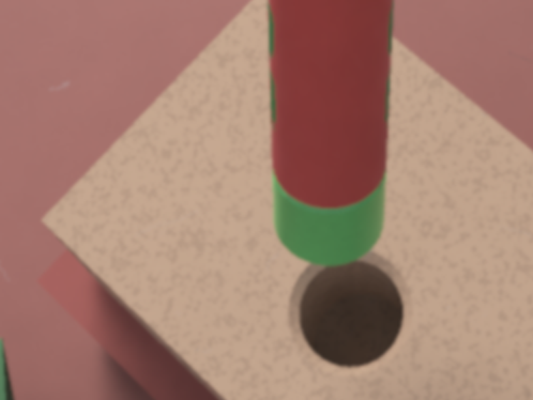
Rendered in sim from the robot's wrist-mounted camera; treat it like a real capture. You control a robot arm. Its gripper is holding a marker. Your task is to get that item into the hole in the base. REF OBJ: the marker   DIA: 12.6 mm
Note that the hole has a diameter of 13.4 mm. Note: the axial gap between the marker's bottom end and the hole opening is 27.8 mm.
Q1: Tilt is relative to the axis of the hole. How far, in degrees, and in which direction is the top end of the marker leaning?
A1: 5.5° to the right

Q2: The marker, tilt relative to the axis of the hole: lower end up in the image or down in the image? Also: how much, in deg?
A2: Down, 20.1°

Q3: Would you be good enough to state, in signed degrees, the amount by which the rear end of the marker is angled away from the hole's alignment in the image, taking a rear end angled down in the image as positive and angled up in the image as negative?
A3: -20.1°

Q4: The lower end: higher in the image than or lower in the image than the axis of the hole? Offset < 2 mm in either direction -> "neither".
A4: Higher

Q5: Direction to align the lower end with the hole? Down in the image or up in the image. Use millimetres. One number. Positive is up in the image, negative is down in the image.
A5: -3.8
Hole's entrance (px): [350, 310]
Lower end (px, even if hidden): [328, 223]
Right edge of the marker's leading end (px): [375, 224]
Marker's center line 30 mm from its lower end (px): [330, 48]
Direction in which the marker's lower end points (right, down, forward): [-0.01, 0.76, 0.65]
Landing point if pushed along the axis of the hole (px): [350, 280]
